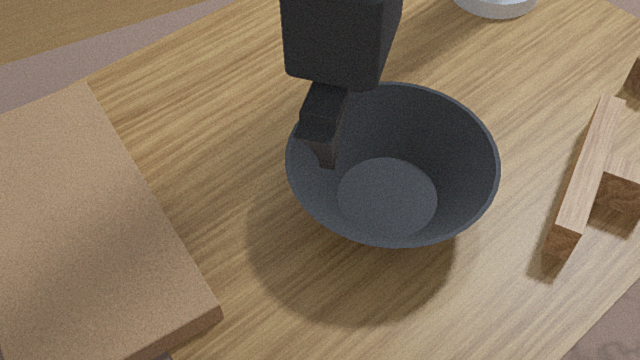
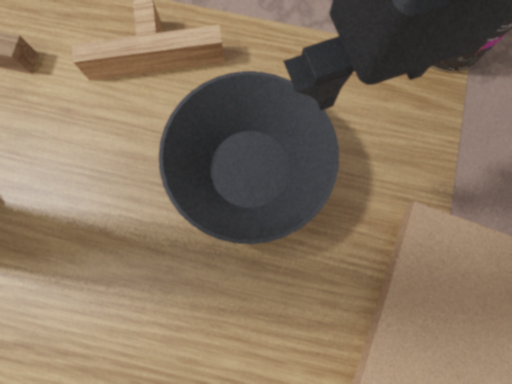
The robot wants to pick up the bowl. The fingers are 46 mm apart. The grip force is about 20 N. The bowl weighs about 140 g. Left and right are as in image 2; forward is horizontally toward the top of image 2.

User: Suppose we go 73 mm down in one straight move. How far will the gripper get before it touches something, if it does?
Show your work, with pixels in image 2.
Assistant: Path of the gripper's tip: (369, 87) to (341, 133)
Height above the table: 152 mm to 79 mm
Nothing is in the way.
Answer: All the way
